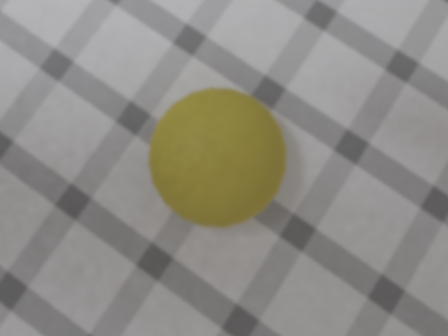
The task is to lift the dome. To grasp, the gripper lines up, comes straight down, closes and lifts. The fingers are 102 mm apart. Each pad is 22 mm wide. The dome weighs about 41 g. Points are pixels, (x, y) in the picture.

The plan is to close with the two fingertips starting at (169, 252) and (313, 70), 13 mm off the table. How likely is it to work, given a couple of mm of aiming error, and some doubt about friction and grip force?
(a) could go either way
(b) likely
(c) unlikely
a
